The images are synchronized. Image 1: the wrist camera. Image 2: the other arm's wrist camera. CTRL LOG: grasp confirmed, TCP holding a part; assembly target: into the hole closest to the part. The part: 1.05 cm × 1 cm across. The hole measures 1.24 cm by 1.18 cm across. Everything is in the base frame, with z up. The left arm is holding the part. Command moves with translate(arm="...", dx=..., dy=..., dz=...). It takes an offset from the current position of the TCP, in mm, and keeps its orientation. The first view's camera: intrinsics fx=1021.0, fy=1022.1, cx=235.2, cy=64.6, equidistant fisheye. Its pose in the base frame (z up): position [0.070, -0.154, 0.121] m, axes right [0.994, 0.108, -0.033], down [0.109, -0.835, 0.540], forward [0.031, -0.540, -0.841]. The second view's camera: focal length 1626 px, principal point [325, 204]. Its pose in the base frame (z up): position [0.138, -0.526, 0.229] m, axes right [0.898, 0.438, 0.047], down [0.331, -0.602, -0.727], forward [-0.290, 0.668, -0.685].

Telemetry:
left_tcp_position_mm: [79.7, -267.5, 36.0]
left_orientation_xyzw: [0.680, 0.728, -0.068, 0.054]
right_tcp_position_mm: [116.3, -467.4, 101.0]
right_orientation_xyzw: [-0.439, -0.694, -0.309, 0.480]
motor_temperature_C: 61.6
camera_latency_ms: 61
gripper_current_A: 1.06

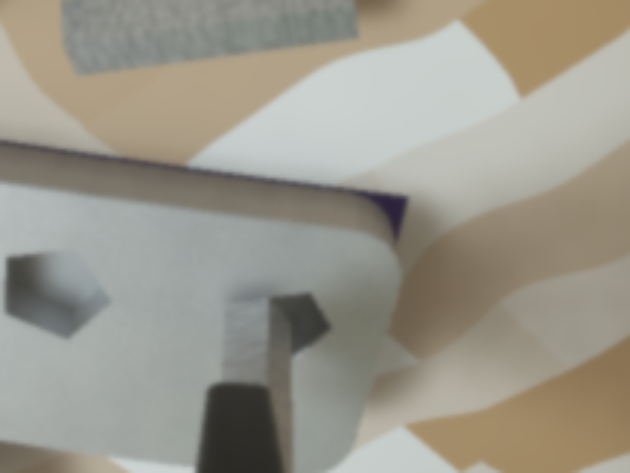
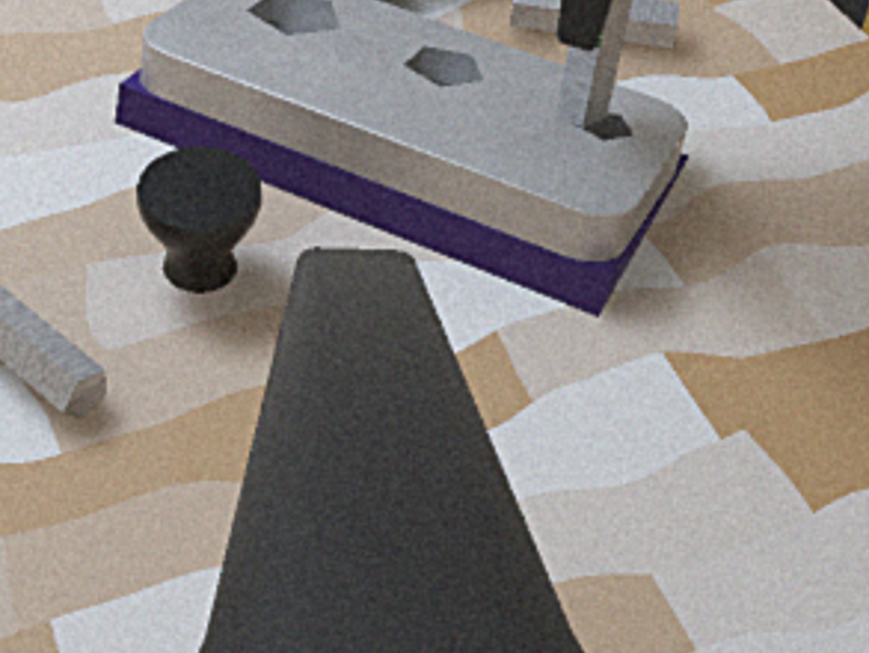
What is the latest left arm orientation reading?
[0.680, 0.728, -0.068, 0.054]
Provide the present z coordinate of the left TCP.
36.0
